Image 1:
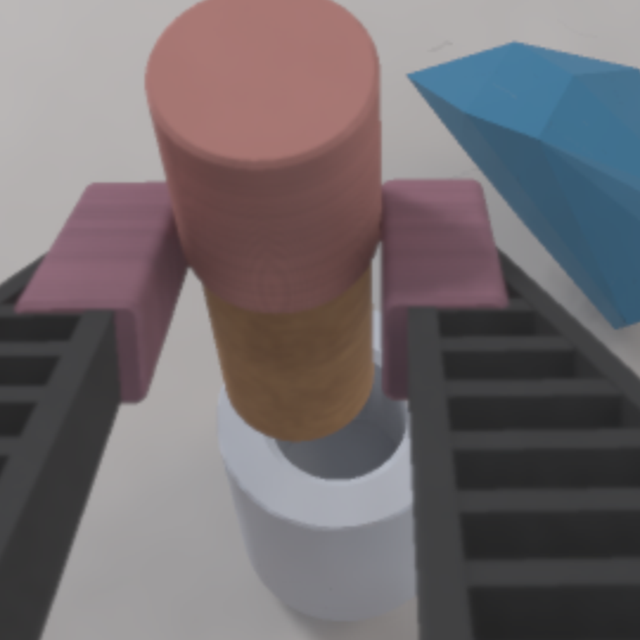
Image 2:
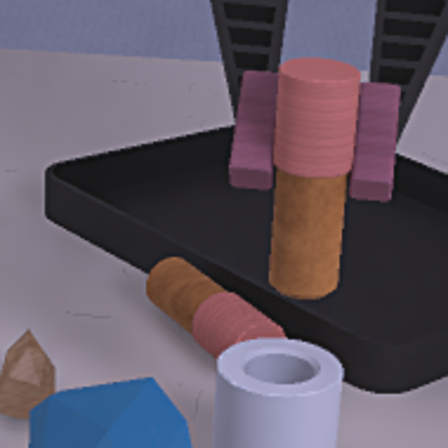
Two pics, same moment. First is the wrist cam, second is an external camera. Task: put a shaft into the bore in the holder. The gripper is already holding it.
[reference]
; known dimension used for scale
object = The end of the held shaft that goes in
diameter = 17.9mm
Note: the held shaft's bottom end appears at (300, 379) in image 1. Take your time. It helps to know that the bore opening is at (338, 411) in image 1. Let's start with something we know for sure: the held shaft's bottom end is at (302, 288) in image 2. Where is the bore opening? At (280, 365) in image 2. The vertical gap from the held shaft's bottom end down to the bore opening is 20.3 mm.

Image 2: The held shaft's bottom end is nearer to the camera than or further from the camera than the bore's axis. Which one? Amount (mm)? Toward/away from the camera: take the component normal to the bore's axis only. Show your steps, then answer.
Image 2: bottom at (302, 288), bore at (280, 365)
Image 1: bottom at (300, 379), bore at (338, 411)
Let g be the gap along the axis, d the offset away from image 2's camera, and s the offset to the right in image 2
s ≈ 4.2 mm
In image 2 it looks 20.4 mm out along the axis: 0.89 g + 0.45 d = 20.4
In image 1 it looks 4.2 mm out along the axis: 0.42 g - 0.91 d + 0.03 s = 4.2
Solving: g = 20.4 mm, d = 4.9 mm
Answer: 4.9 mm further
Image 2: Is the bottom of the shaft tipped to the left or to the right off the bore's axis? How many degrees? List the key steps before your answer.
Bottom at (302, 288)
50 mm back along its center line: (317, 104)
If it were straight, that would be at (317, 104)
The difference has a component of 0.0 px to the left
At about 4.05 px/mm, that's 0.0 / 4.05 = 0.0 mm
Its top leans asin(0.0 / 50) = 0° that way
Answer: 0 degrees
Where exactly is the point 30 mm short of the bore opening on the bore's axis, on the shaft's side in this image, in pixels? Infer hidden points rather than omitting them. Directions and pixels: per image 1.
(331, 302)
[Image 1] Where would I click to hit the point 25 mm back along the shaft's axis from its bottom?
(287, 274)
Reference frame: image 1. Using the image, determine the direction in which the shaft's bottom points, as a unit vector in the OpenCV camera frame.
[-0.01, 0.55, 0.83]
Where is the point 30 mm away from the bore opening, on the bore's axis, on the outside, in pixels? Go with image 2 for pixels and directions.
(288, 260)
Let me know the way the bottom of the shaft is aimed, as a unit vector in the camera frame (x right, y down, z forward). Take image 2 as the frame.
[-0.09, 0.91, 0.40]
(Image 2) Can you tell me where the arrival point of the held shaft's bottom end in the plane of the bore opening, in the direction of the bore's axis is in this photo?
(297, 358)
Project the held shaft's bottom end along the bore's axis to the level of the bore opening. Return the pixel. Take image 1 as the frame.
(308, 447)
